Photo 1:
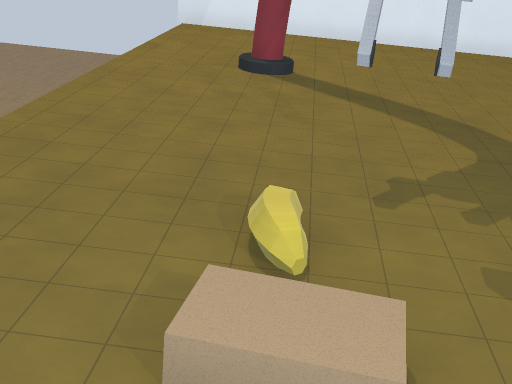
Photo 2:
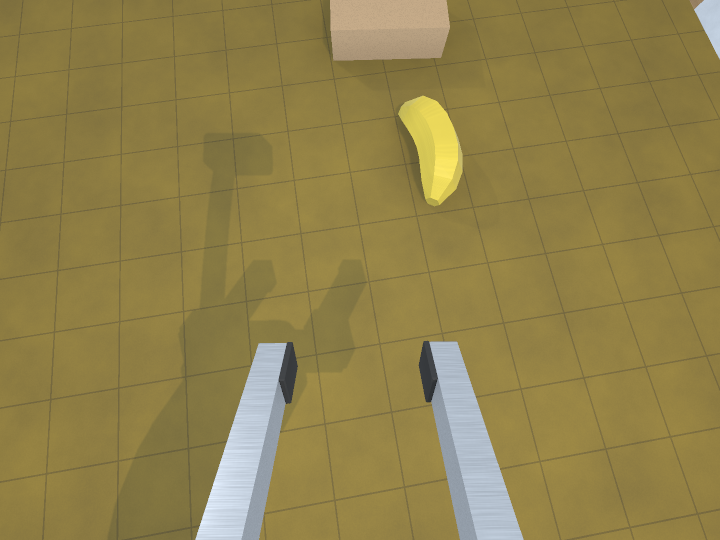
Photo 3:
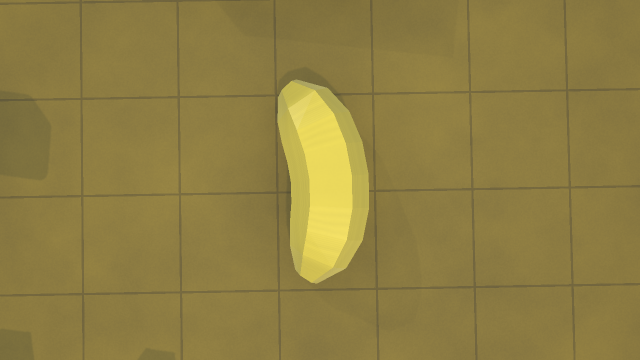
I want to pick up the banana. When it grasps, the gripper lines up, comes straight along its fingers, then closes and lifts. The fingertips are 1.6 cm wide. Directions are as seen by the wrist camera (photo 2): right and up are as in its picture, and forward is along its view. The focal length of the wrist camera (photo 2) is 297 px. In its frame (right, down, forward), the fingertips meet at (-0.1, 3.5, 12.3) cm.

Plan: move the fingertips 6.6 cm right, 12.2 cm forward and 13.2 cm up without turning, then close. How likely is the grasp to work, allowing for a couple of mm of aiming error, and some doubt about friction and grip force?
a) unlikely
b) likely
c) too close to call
b

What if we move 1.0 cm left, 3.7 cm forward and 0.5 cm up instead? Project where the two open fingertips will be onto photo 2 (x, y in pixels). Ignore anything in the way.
(291, 326) and (388, 325)

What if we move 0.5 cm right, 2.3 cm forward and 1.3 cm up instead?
(316, 313) and (421, 312)
